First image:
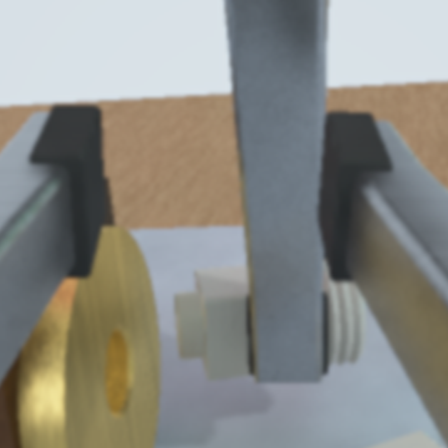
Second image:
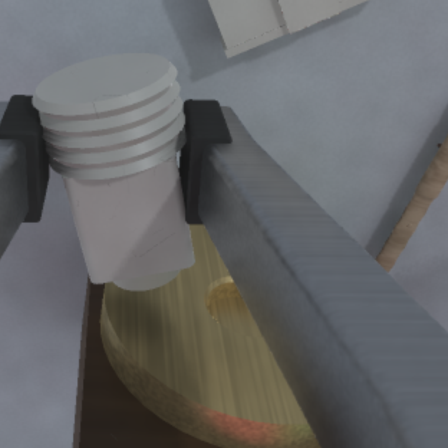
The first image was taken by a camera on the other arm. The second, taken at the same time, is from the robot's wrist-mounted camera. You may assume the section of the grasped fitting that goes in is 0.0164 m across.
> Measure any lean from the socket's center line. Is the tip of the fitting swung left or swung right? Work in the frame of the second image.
It's swung right.
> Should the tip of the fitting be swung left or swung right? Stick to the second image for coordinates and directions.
It should be swung left.
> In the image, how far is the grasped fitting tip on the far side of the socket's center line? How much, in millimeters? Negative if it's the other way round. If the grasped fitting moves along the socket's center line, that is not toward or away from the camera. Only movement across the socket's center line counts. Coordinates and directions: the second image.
-4.9
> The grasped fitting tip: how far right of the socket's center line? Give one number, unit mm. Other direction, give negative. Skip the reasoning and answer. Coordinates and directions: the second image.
-23.3
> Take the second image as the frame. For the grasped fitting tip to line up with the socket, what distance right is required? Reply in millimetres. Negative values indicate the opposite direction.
23.3
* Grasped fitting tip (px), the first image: [177, 326]
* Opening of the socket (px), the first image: [120, 371]
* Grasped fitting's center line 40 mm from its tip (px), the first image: [338, 309]
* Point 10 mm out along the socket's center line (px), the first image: [164, 370]
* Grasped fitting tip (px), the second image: [146, 267]
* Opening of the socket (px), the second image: [248, 304]
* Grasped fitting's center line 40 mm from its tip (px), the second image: [106, 94]
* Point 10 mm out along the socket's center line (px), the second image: [258, 269]
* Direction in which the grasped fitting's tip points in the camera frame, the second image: [0.18, 0.88, 0.44]
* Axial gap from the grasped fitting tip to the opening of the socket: 7.2 mm
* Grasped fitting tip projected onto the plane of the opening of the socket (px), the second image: [141, 293]
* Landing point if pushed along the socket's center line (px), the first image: [148, 326]
